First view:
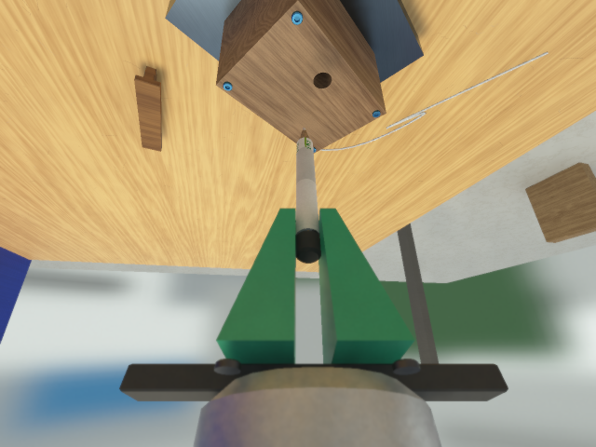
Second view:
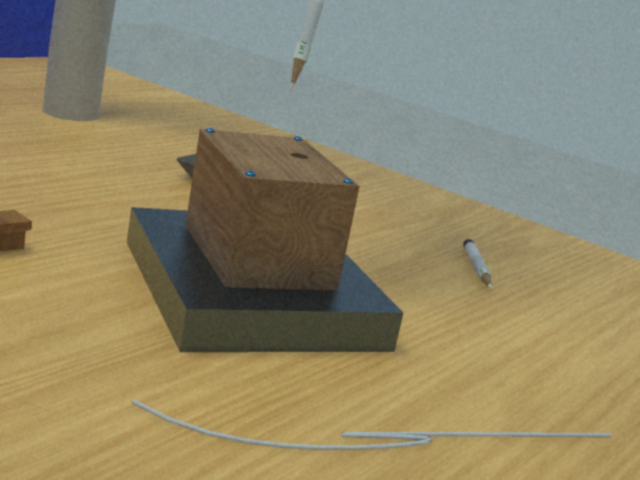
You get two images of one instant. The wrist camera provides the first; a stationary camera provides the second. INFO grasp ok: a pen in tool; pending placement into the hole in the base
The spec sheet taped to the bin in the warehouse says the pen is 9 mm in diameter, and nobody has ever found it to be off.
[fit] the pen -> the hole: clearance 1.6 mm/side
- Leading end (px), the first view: (304, 127)
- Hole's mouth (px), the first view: (322, 80)
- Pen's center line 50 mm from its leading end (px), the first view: (305, 177)
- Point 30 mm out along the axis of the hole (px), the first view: (325, 115)
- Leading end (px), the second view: (290, 91)
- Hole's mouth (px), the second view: (299, 155)
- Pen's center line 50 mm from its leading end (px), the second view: (313, 14)
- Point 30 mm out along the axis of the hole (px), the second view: (308, 109)
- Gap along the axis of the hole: 38 mm
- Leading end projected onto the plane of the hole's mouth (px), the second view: (280, 150)
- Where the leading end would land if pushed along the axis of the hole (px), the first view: (302, 81)
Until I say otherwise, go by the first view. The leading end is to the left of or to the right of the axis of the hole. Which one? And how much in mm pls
Left, 13 mm
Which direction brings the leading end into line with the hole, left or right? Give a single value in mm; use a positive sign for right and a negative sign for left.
13
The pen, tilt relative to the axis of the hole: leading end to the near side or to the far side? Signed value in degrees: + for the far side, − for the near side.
22
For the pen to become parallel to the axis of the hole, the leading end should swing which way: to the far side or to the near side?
Near side
